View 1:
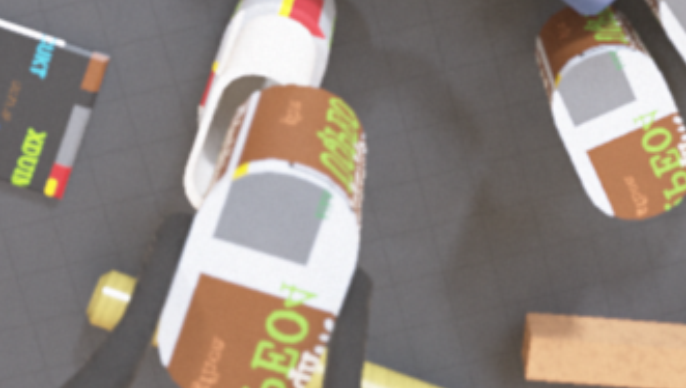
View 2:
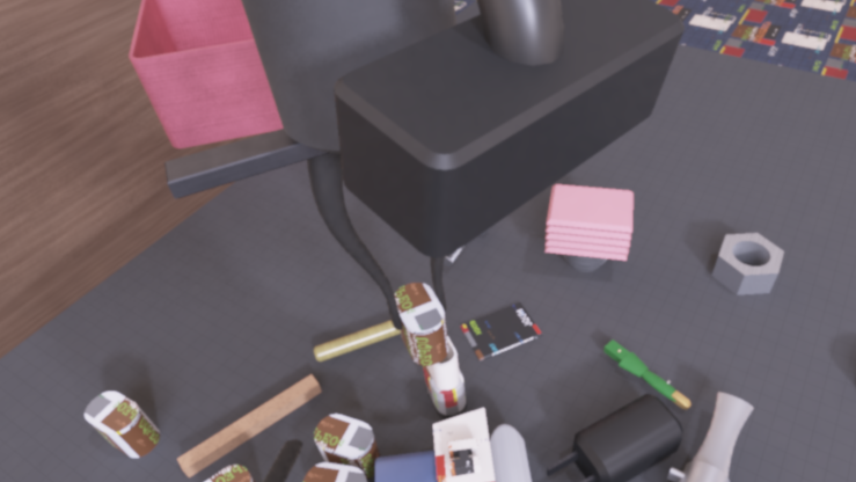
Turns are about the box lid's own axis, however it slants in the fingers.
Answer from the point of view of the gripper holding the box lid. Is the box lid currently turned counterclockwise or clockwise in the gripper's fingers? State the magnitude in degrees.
0 degrees
